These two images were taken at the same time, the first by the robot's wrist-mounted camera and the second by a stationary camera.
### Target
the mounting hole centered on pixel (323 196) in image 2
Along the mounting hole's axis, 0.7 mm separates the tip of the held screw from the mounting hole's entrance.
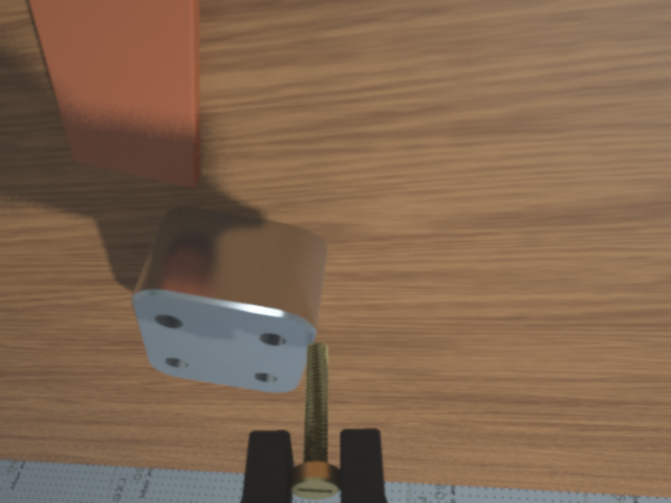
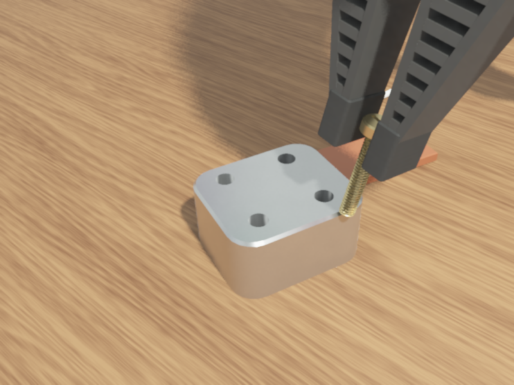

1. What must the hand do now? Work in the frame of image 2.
Swing the held screw's back end 12 deg to the left and 3 deg nearer to the camera, pivoting on its leading end. Shift the held screw 8.8 mm to the left and 9.0 mm further from the camera. Then push it straight in.
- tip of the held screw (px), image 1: (317, 347)
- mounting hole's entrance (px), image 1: (272, 339)
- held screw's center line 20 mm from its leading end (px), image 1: (316, 414)
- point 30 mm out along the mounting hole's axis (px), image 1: (250, 451)
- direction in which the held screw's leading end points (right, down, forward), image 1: [-0.02, -0.70, 0.71]
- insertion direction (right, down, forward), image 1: [0.09, -0.81, 0.58]
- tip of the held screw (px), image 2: (346, 211)
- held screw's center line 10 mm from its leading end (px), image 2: (354, 190)
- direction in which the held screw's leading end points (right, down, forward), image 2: [-0.18, 0.78, 0.60]
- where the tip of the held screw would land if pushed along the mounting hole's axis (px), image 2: (346, 213)
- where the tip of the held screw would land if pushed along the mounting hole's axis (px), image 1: (317, 344)
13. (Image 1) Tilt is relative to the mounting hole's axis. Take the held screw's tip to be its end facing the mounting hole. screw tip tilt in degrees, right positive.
-5
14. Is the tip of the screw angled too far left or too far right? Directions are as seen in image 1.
Too far left
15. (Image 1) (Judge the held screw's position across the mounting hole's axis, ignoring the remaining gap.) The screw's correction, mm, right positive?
-12.5 mm
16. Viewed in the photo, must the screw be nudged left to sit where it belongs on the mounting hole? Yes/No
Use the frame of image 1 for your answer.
Yes
